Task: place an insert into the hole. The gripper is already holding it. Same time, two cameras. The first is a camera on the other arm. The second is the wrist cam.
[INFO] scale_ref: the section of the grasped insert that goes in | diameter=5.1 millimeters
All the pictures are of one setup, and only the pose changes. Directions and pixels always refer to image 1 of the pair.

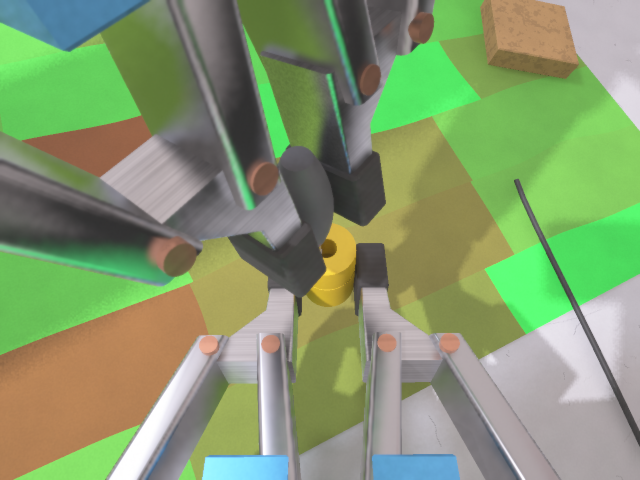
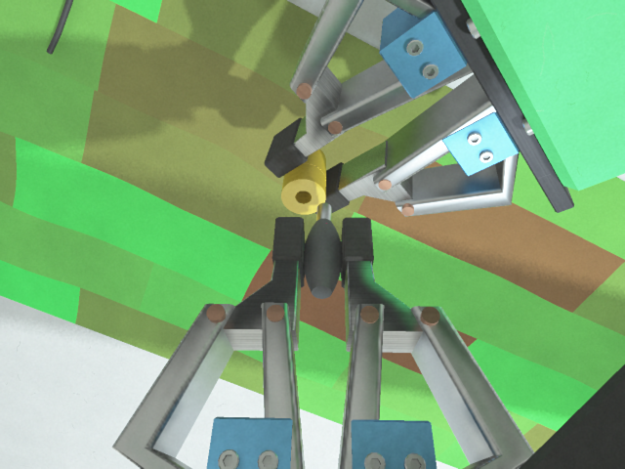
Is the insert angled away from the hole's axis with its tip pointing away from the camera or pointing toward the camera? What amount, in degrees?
Toward, 1 deg
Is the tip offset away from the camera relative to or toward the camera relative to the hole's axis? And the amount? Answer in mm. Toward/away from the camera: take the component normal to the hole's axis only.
Toward, 7 mm
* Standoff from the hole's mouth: 8 mm

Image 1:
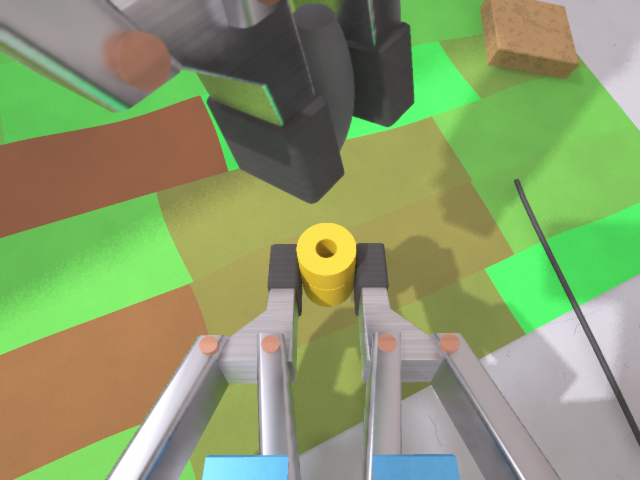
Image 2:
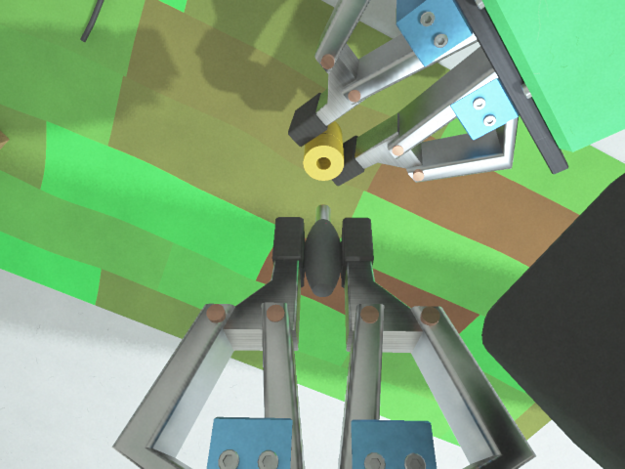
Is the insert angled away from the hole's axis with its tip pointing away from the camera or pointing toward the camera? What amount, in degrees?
0 deg
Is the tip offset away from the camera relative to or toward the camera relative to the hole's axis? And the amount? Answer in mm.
0 mm
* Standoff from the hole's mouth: 29 mm

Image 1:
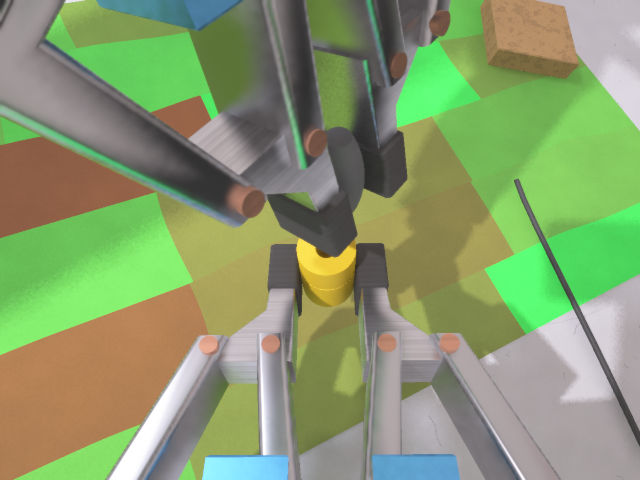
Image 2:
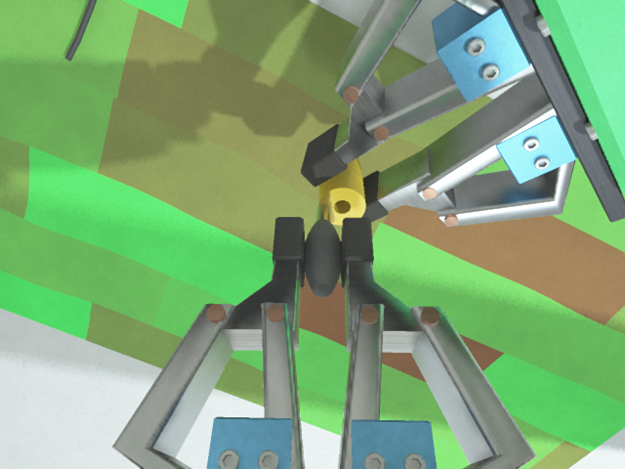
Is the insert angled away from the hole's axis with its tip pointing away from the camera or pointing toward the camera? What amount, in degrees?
0 deg
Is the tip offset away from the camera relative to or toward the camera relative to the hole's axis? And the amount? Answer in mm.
Away, 5 mm
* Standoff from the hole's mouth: 0 mm

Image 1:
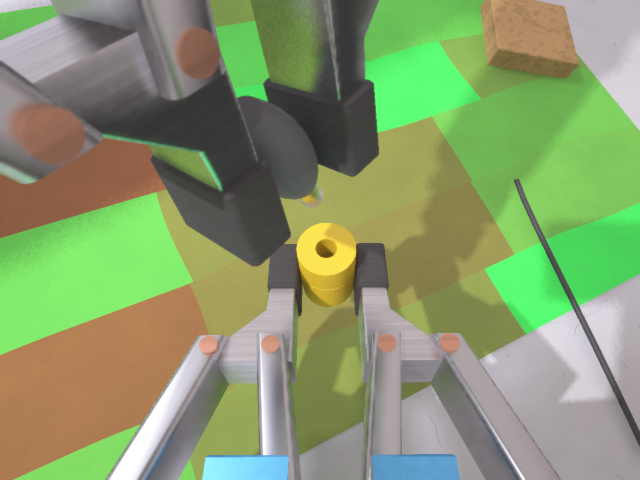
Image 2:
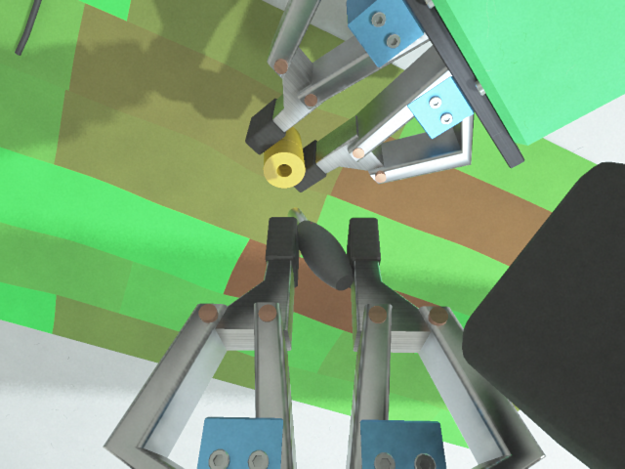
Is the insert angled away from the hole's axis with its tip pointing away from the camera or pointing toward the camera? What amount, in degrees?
Away, 16 deg
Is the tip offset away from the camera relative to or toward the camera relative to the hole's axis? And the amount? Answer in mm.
Toward, 1 mm
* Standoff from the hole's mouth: 26 mm

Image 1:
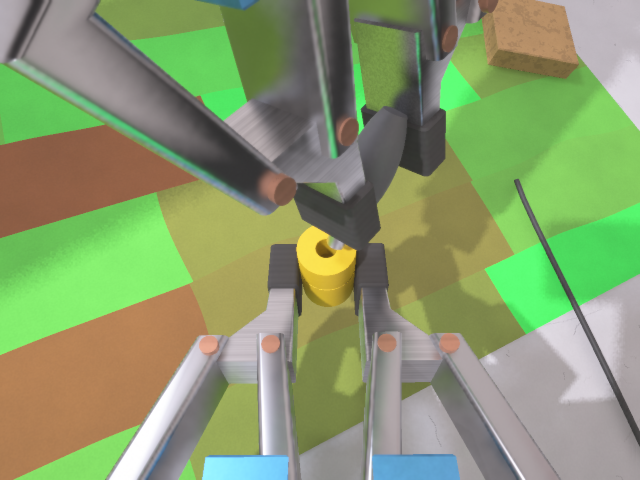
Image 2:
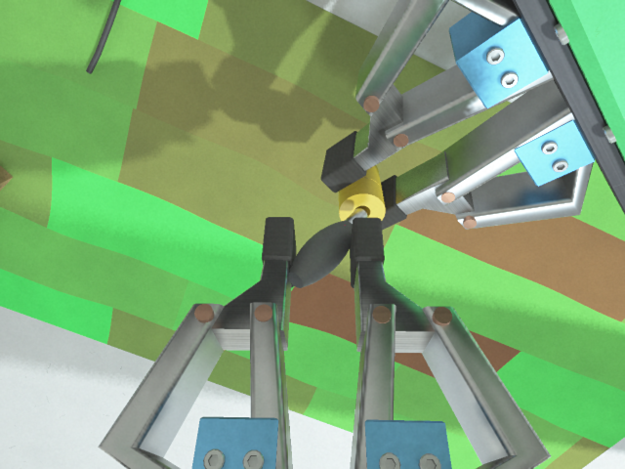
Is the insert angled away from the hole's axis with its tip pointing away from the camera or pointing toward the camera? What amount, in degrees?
Toward, 28 deg
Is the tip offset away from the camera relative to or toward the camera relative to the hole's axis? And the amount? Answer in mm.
Toward, 1 mm
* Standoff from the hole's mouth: 4 mm

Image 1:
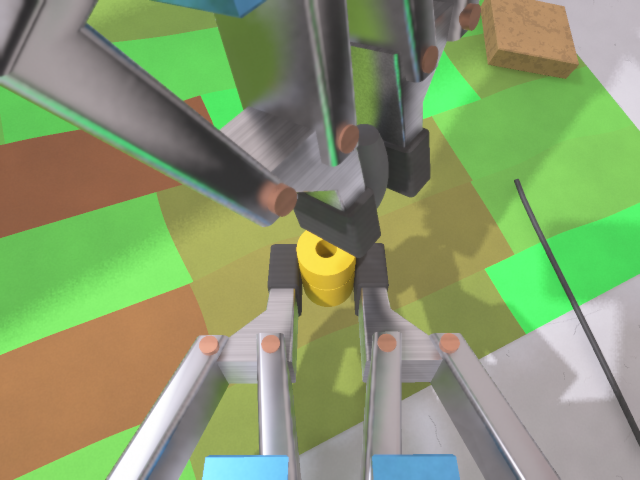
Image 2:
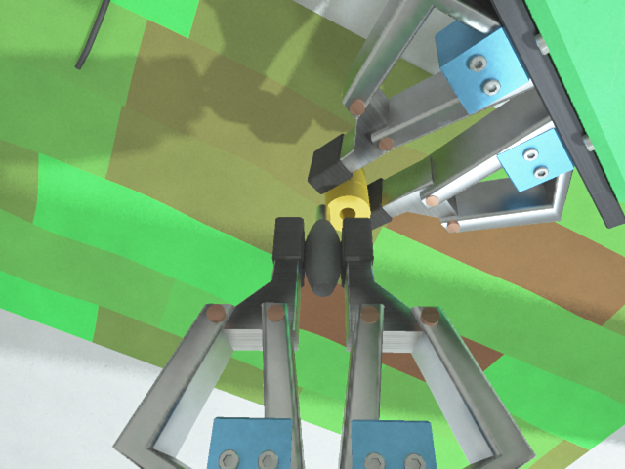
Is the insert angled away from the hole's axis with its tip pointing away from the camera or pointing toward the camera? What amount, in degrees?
0 deg
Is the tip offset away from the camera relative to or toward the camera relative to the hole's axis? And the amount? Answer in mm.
Away, 5 mm
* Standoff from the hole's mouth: 2 mm
